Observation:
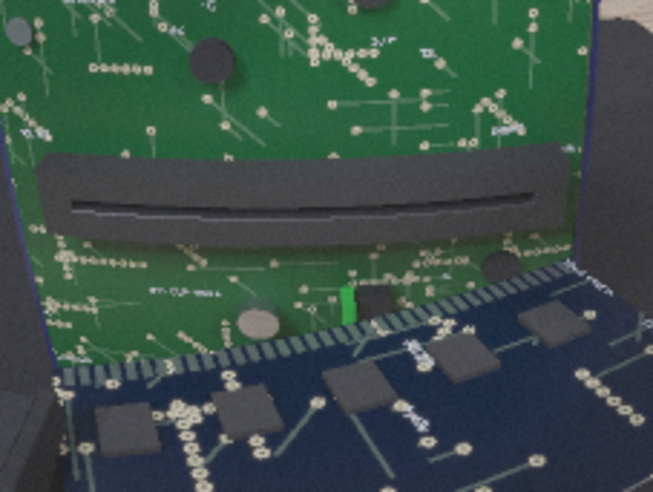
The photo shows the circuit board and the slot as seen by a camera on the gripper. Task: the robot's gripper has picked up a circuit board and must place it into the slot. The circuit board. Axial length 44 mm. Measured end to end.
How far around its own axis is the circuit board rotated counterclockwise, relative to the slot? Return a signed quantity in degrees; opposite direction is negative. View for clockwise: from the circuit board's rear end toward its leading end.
-1

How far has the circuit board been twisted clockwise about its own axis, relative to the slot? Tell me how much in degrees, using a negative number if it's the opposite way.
1

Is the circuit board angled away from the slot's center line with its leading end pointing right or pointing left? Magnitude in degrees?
left, 19°

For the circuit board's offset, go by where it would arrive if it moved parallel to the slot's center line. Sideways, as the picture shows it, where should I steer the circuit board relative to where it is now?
Further left

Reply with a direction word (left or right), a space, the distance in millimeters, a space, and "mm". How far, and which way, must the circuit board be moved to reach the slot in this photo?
left 5.3 mm

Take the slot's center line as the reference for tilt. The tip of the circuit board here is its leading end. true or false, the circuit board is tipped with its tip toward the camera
false

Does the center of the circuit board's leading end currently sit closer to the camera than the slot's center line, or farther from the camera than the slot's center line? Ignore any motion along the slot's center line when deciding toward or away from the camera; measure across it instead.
farther

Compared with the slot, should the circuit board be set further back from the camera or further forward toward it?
Further forward

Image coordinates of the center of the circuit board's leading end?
(334, 330)

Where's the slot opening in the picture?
(300, 214)

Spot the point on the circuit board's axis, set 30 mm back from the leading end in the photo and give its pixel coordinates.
(431, 470)

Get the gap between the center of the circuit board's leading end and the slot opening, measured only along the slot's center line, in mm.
23.9 mm

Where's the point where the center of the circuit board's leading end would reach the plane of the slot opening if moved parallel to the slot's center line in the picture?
(332, 237)
